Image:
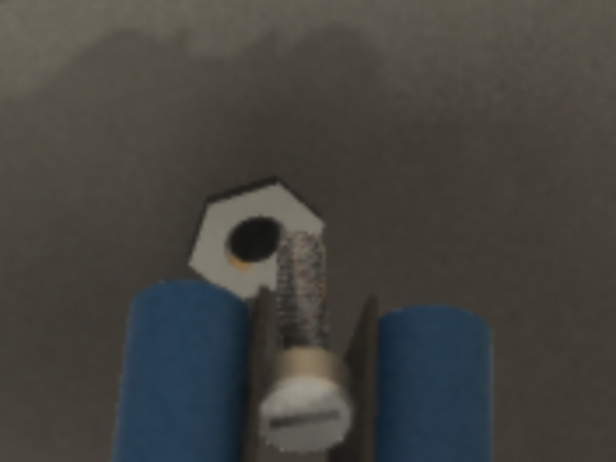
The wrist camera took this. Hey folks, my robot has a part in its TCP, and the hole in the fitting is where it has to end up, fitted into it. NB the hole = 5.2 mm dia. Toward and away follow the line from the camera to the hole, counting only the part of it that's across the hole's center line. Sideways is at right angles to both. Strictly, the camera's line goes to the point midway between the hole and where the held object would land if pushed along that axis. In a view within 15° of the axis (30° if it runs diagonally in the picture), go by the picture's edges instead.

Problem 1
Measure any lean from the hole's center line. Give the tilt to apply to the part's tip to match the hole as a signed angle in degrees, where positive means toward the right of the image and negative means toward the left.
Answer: -11°

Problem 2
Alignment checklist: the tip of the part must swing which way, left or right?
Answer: left

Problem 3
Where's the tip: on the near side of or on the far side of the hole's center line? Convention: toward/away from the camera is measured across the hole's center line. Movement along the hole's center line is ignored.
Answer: Near side

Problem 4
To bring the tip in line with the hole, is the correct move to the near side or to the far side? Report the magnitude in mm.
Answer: 7.8 mm to the far side

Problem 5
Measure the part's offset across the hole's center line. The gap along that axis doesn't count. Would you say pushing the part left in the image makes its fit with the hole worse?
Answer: No

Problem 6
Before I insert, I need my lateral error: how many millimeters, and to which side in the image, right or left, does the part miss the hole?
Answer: 3.6 mm, right

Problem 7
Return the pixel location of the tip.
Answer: (300, 248)

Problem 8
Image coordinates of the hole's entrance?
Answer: (256, 244)

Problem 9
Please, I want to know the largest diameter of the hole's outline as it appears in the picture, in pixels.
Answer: 54

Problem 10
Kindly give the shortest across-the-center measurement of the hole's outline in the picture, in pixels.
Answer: 43

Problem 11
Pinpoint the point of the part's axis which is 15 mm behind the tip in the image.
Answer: (302, 361)

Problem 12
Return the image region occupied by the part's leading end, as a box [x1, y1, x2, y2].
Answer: [276, 228, 323, 267]

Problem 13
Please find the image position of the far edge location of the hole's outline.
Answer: (263, 264)

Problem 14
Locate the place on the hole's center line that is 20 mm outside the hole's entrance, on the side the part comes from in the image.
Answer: (296, 370)

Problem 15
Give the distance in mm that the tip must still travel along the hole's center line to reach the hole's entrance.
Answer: 14.0 mm

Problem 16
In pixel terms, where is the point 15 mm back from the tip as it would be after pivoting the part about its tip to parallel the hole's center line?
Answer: (339, 356)

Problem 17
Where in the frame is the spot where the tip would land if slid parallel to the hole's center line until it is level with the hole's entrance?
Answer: (270, 165)

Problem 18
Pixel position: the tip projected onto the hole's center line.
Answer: (283, 329)
